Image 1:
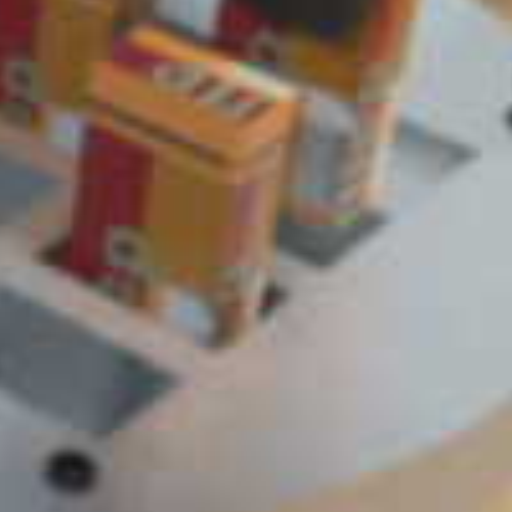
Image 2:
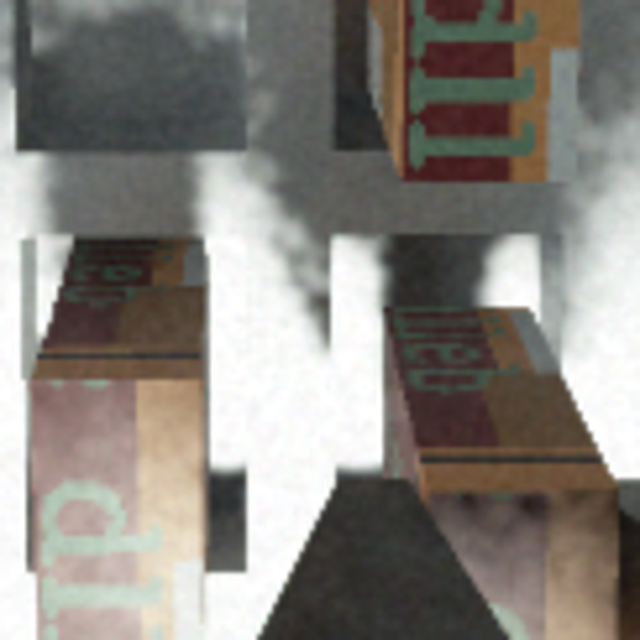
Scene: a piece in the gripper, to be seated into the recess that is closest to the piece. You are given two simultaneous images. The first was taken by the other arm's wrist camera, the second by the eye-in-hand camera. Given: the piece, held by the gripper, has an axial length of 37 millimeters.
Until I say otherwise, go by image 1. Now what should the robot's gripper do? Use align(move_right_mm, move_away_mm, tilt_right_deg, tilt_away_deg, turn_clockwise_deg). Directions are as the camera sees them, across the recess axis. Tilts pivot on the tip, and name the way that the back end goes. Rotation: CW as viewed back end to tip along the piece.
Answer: align(-1.3, 0.4, 0, 0, 0)
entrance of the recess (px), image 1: (267, 201)
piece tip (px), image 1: (283, 182)
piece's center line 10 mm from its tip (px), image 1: (297, 104)
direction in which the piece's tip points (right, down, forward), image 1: [-0.09, 0.88, 0.47]
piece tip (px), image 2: (454, 439)
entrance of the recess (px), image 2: (446, 406)
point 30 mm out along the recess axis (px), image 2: (494, 565)
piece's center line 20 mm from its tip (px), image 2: (485, 544)
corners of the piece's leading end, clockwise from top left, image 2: (382, 306), (529, 305), (525, 568), (381, 569)
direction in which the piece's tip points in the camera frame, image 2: [0.00, -0.20, 0.98]
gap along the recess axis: 3.0 mm
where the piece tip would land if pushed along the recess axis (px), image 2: (450, 425)
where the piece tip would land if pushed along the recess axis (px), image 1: (279, 205)
